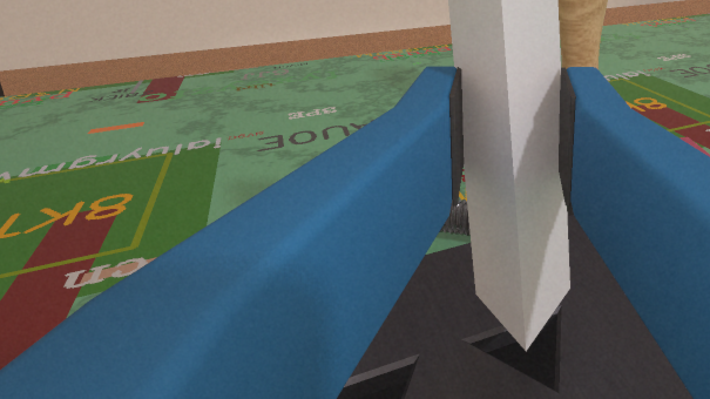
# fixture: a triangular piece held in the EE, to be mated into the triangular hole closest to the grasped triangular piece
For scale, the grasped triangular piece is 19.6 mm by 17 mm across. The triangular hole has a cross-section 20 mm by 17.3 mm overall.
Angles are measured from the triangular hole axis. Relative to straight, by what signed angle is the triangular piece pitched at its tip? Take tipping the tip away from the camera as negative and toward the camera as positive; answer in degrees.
+2°

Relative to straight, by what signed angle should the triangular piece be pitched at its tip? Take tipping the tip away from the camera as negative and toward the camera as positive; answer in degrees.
-2°

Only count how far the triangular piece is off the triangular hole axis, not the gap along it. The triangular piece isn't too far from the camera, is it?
Yes, it is.

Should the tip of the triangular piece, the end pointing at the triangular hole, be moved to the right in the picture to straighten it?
No

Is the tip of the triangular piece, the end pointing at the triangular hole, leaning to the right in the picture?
Yes

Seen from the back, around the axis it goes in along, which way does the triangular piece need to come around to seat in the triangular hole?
Counterclockwise

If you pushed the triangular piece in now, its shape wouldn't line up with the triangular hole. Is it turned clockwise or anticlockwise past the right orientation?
It's turned clockwise past it.
